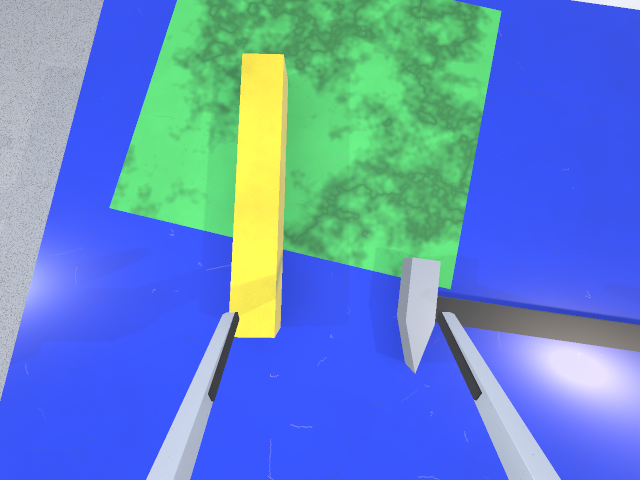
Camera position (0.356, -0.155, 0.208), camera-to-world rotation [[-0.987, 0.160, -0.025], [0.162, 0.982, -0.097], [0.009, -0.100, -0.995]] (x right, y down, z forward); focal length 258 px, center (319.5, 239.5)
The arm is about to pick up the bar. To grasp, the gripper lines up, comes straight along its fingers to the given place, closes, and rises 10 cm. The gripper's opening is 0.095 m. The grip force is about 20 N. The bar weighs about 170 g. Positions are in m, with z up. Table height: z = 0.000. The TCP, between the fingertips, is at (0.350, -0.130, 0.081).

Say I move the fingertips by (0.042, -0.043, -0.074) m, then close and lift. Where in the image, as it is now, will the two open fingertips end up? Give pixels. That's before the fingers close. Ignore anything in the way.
(206, 250) and (329, 250)

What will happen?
It's held firmly, and lifts cleanly.
